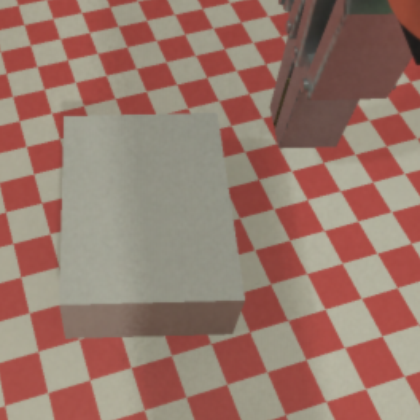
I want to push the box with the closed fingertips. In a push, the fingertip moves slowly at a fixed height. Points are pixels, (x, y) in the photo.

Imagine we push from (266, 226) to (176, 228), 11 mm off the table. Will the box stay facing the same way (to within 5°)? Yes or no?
Yes
